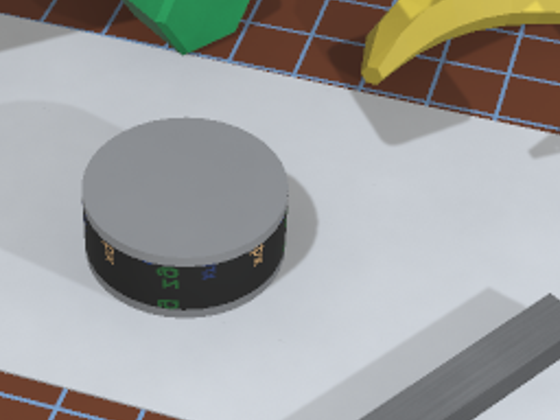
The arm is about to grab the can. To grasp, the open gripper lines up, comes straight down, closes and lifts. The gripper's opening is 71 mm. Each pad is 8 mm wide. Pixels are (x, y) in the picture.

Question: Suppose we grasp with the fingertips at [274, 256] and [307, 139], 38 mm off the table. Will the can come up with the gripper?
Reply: No.
